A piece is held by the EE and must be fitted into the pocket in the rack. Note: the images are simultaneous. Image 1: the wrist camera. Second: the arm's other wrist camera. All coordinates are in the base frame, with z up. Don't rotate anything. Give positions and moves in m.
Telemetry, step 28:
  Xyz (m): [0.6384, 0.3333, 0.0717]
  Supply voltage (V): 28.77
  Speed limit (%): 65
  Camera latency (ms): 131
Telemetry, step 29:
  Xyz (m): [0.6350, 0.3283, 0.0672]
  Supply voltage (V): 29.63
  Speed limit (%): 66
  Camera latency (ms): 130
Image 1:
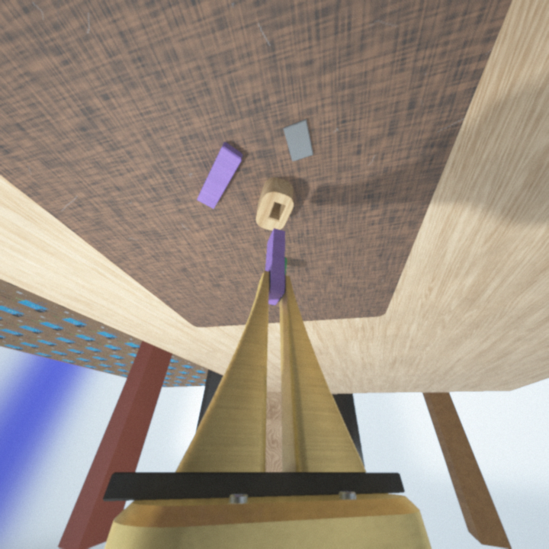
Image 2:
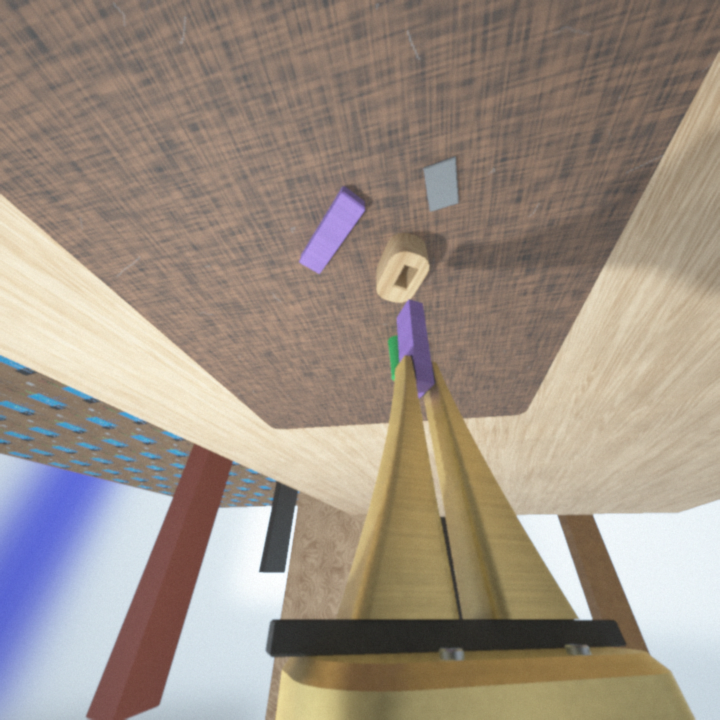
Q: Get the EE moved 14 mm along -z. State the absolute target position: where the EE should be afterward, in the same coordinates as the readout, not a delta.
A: [0.6350, 0.3283, 0.0532]
